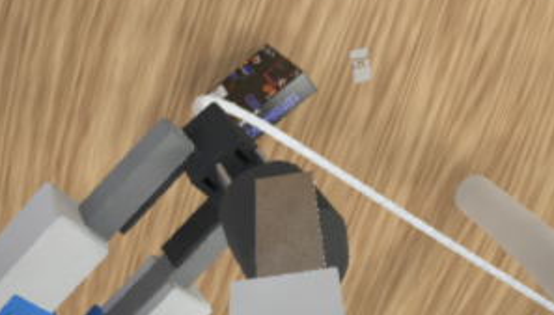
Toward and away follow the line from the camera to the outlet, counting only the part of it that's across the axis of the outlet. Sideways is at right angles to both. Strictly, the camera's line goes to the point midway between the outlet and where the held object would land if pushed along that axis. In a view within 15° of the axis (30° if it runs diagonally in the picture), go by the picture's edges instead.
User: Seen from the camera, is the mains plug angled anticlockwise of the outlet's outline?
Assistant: No
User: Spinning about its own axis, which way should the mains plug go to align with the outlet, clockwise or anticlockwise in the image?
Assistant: It should go anticlockwise.
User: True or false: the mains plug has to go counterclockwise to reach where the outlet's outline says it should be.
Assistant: True.
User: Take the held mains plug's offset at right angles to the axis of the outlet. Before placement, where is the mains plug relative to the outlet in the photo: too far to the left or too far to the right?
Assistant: It's too far to the right.
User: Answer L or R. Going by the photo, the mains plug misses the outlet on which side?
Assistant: R
